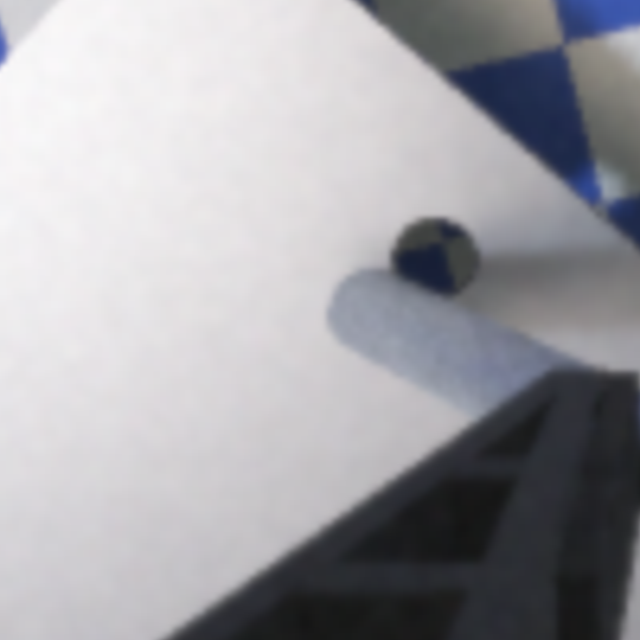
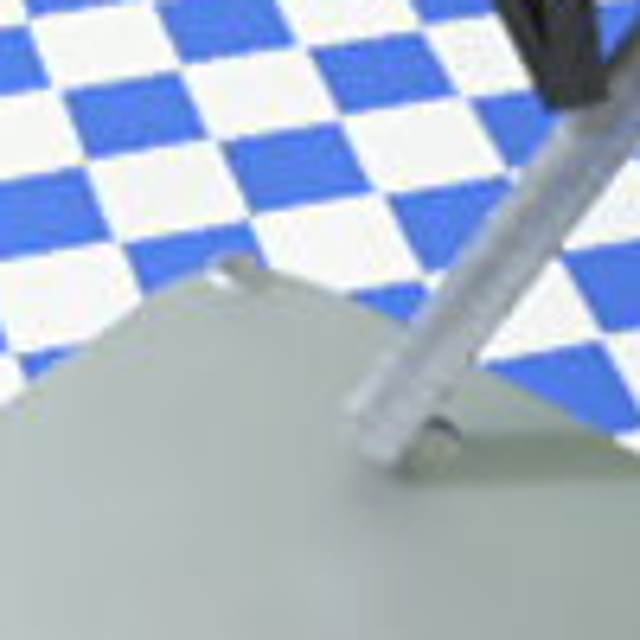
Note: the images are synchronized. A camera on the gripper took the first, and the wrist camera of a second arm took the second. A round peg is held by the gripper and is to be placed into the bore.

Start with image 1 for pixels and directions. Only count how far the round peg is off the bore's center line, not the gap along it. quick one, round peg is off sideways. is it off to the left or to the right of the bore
to the left
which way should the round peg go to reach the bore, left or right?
right
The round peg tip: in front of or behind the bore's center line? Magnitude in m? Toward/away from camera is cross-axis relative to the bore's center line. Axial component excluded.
behind, 0.004 m
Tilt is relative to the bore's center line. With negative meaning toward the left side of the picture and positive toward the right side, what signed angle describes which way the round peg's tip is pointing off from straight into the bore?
-29°
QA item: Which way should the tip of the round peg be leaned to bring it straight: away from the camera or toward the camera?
The tip should be leaned 8° toward the camera.
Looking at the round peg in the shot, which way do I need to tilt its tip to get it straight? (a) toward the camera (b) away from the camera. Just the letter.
a
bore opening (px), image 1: (435, 258)
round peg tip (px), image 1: (368, 309)
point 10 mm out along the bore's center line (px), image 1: (431, 292)
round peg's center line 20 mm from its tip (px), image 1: (480, 366)
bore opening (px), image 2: (424, 438)
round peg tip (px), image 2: (372, 435)
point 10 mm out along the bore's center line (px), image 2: (428, 365)
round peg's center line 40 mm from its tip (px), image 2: (587, 148)
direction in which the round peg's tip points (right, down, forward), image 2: [-0.52, 0.65, 0.56]
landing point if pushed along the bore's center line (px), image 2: (371, 463)
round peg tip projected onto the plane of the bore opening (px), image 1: (371, 296)
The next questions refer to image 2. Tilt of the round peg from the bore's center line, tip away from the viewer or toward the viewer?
toward
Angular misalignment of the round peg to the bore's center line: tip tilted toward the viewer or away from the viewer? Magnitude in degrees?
toward, 6°
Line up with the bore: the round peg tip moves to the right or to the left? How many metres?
right, 0.005 m
